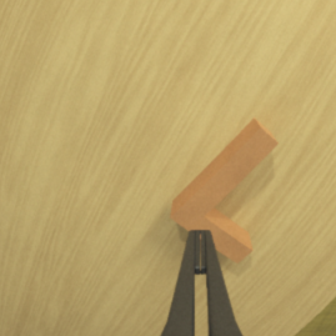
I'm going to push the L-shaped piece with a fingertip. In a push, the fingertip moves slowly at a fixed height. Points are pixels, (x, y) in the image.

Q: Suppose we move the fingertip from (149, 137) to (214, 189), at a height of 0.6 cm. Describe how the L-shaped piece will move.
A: It slides along with almost no turn.
